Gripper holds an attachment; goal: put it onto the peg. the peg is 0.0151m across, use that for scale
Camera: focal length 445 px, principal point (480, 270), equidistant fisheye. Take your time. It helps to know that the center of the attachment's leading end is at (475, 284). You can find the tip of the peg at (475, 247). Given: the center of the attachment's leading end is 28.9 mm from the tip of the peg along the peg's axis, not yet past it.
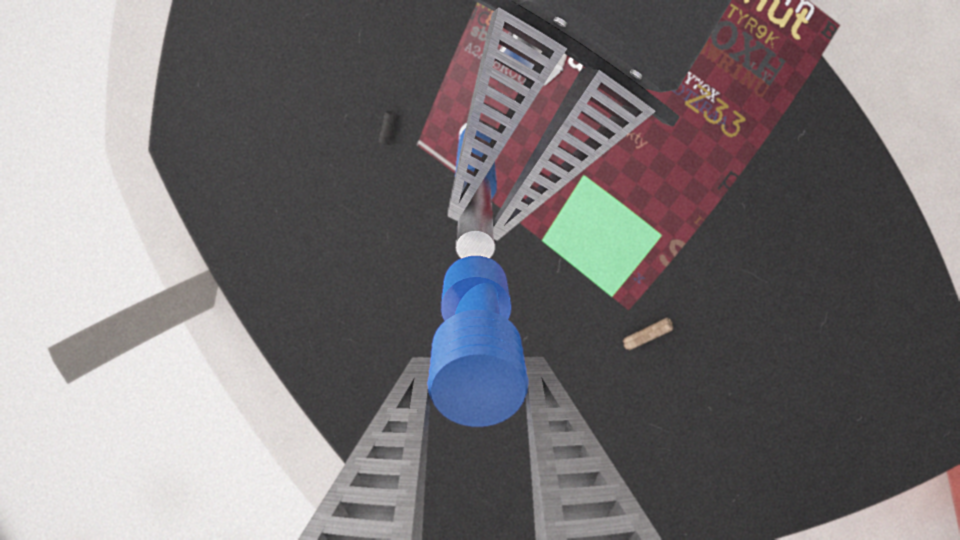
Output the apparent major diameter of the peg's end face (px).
38 px
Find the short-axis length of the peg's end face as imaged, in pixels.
32 px
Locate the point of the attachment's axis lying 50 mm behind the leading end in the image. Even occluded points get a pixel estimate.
(477, 375)
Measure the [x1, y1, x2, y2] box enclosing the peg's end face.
[456, 231, 494, 263]
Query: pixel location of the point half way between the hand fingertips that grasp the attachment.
(477, 363)
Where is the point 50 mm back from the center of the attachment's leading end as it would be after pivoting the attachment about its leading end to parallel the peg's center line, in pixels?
(475, 404)
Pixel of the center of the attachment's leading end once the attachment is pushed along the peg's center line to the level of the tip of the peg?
(475, 238)
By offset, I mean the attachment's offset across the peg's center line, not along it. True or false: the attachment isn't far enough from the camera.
True
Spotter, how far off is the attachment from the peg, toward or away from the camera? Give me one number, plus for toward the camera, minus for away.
+4 mm
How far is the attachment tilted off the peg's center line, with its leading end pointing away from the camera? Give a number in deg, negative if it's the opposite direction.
12
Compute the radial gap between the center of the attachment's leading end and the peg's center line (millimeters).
4 mm
